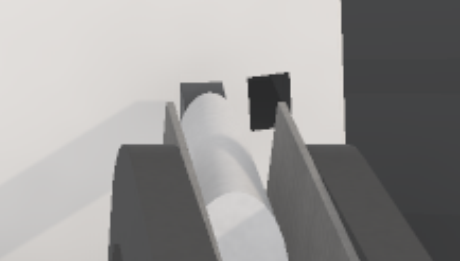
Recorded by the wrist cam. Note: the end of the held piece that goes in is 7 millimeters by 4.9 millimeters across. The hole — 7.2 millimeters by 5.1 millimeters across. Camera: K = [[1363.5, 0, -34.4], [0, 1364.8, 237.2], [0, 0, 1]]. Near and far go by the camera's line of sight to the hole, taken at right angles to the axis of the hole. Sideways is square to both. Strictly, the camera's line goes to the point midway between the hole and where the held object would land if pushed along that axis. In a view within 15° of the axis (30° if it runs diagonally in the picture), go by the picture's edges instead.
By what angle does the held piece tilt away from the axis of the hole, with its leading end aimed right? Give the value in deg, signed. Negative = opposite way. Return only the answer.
2
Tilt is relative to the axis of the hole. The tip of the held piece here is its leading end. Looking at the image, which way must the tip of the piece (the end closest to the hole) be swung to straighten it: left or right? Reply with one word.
left
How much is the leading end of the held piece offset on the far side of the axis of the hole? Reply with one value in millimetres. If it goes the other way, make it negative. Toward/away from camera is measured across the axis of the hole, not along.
-3.9
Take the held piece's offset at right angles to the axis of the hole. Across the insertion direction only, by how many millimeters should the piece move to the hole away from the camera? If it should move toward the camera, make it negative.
+3.9 mm
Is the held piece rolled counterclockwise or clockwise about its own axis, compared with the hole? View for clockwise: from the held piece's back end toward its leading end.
Clockwise
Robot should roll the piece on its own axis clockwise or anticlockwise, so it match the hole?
anticlockwise
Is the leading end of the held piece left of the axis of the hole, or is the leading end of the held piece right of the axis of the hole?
Left
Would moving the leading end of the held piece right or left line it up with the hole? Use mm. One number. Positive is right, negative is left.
8.0
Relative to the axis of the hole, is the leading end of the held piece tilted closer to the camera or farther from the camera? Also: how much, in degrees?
6° farther
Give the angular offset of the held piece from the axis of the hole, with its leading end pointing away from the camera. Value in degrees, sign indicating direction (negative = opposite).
6
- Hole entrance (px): (269, 102)
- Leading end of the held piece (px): (200, 109)
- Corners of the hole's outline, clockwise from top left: (247, 77), (289, 71), (292, 126), (250, 131)
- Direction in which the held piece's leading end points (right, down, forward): [0.10, -0.39, 0.91]
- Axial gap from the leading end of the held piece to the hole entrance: 3.7 mm
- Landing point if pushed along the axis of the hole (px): (197, 97)
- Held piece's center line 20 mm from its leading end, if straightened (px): (222, 182)
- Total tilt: 6°
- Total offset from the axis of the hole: 8.9 mm
